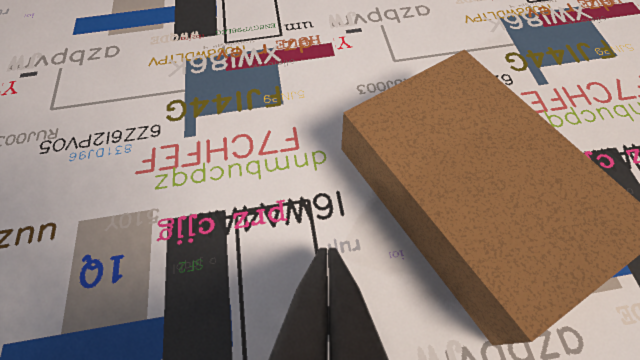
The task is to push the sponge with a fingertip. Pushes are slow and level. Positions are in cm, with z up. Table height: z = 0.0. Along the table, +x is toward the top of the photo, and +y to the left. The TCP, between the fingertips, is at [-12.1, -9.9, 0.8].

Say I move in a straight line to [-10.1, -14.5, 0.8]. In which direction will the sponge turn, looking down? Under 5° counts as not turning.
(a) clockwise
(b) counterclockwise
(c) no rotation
c

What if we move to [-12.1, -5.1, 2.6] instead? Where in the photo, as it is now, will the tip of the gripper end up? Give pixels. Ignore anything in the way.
[178, 247]

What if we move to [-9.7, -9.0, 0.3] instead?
[304, 205]

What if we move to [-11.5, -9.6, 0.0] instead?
[320, 250]

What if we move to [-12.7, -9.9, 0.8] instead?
[328, 275]
